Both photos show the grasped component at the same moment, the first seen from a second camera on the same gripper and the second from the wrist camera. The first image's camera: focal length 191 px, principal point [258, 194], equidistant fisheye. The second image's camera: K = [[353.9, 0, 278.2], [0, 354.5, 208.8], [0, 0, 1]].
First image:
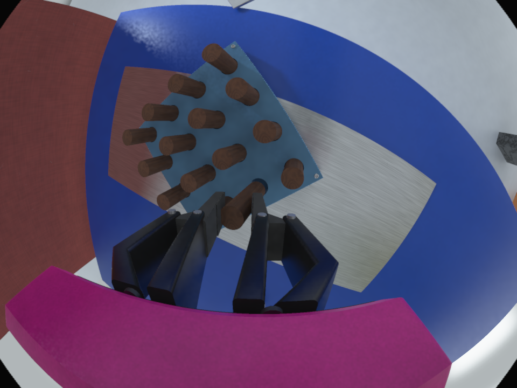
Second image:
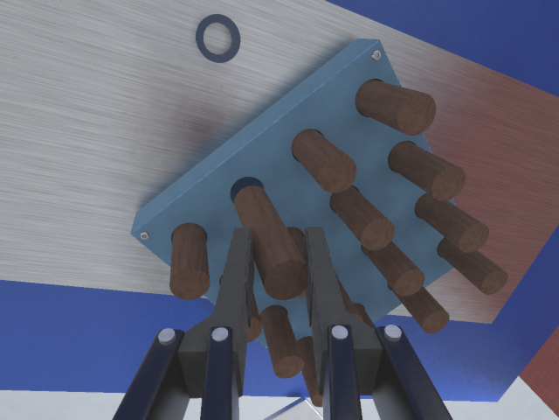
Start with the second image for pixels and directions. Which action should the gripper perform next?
It's lined up and straight, so slide it straight in.
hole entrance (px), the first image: [258, 187]
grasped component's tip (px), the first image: [256, 190]
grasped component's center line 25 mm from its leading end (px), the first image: [249, 198]
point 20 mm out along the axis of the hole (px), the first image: [254, 193]
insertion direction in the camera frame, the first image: [0.21, -0.32, 0.92]
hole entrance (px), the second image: [247, 193]
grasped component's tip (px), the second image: [251, 201]
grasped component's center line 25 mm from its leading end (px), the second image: [261, 223]
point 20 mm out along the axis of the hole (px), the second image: [253, 208]
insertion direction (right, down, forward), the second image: [-0.23, -0.44, 0.87]
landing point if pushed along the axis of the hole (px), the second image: [248, 193]
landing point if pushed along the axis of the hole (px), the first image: [258, 187]

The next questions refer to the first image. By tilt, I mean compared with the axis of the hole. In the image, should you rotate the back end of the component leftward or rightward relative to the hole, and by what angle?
Rightward, 2°

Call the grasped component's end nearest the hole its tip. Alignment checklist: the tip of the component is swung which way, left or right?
right
